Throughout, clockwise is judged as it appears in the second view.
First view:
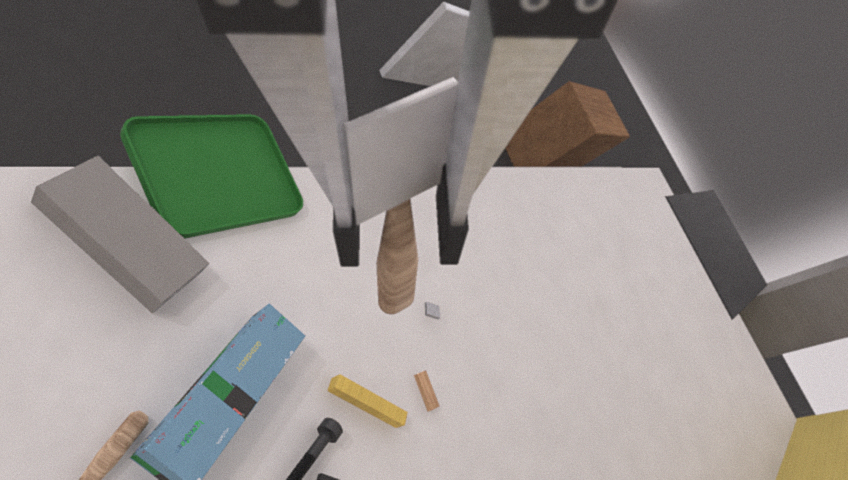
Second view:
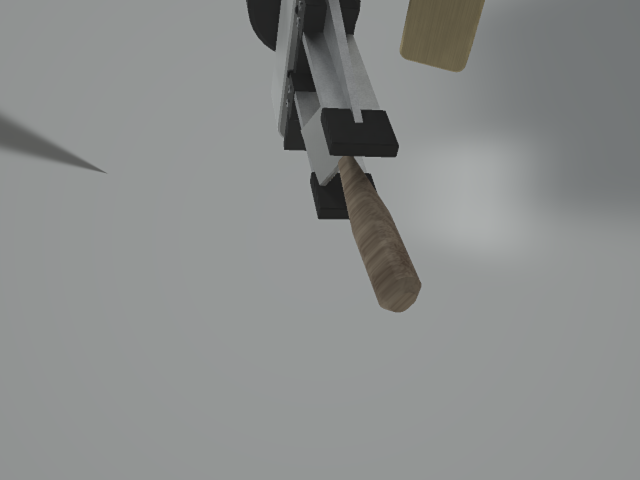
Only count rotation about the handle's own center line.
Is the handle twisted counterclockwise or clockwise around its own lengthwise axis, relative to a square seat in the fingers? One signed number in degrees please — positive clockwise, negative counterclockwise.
30
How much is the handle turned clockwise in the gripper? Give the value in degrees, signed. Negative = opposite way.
30
